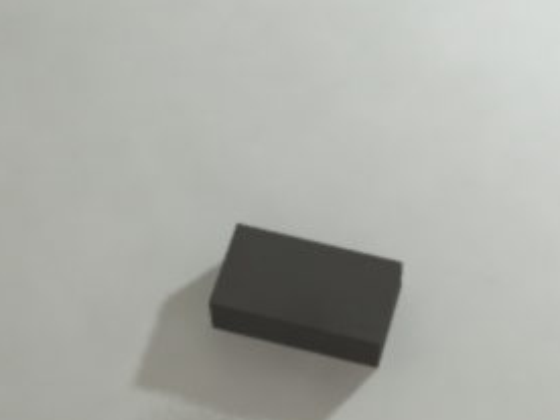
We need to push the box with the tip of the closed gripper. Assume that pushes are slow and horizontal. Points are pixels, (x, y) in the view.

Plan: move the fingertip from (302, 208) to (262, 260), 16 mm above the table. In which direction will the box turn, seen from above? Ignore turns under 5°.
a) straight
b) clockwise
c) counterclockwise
c

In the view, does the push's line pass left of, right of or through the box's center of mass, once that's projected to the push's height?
Left of it

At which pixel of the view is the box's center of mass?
(307, 295)

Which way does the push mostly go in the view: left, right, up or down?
down
